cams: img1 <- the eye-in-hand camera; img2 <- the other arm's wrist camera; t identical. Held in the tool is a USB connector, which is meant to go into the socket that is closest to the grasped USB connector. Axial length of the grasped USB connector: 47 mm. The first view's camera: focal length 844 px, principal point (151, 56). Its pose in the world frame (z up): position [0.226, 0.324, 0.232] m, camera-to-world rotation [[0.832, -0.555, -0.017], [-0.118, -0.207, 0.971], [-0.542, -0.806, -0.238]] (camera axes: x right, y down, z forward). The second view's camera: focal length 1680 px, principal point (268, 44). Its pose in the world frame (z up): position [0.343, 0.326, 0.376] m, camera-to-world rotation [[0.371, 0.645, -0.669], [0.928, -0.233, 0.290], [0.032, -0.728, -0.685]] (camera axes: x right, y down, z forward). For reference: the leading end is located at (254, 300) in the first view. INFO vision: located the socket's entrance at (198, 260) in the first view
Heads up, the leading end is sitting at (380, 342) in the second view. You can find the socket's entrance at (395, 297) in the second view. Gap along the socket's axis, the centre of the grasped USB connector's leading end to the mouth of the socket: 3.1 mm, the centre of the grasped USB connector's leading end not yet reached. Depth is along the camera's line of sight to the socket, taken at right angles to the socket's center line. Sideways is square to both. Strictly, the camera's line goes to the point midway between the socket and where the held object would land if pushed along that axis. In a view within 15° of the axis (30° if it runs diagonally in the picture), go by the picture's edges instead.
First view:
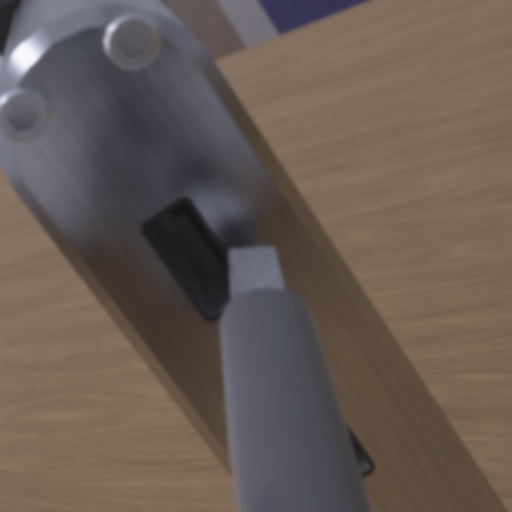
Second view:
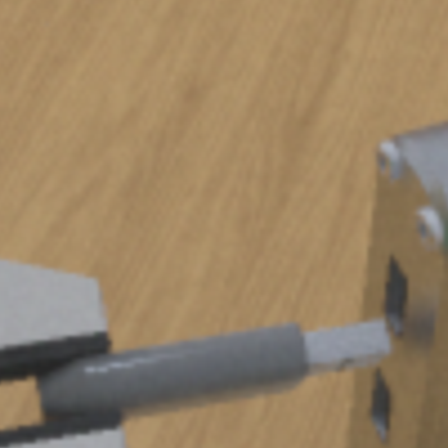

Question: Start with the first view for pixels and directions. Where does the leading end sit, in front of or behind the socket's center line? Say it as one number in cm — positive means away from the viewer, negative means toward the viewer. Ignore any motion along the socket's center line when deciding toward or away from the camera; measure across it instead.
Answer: +0.47
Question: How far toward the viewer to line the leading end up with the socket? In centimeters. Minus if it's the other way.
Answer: +0.47
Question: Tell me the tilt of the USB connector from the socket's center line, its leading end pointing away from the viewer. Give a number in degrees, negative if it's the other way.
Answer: -2
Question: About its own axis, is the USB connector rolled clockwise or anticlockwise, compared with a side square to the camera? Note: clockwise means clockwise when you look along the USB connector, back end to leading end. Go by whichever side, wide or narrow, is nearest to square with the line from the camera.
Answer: clockwise
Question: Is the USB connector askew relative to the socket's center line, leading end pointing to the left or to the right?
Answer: right
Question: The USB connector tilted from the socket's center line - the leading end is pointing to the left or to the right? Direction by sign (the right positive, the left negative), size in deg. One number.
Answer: +9
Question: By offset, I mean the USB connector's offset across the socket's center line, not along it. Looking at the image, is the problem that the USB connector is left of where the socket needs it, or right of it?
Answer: It's right of it.
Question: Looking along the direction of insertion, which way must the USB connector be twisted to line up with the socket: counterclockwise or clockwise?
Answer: counterclockwise
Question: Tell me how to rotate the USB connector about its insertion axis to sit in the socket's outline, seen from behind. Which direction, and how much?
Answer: Counterclockwise, 28 degrees
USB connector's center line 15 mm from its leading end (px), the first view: (274, 405)
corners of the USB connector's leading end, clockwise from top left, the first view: (227, 247), (274, 244), (280, 351), (234, 354)
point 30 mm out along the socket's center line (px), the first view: (276, 463)
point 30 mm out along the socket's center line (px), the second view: (190, 360)
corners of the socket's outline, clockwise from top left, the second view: (392, 256), (406, 282), (399, 338), (385, 312)
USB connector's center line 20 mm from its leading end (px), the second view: (238, 366)
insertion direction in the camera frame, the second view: [0.93, -0.23, 0.29]
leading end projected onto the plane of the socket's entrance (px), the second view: (400, 335)
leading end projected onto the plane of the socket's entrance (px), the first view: (247, 285)
